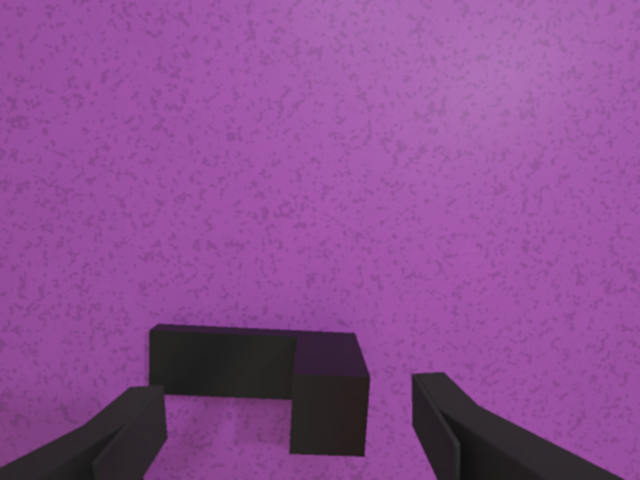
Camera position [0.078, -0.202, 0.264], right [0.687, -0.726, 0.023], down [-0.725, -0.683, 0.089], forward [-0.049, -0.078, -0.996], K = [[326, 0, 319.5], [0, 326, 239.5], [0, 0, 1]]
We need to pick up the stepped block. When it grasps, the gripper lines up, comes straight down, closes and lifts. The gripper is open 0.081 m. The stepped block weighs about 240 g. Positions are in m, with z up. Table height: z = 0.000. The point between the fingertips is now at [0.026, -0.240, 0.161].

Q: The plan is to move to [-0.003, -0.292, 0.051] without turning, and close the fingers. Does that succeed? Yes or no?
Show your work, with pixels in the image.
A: Open fingertips: [267, 390] and [386, 385]
Their height above the table: 0.051 m
Way in: clear.
The fingers overlap it by 0.022 m from their tips.
Width at the pads: 0.048 m
Once gripped, the pads press on it about 5° from head-on.
Weight: about 240 g
Center of mass: [291, 376], 0.027 m horizontally from the middle of where it's gripped
The pads can hold that.
Answer: Yes
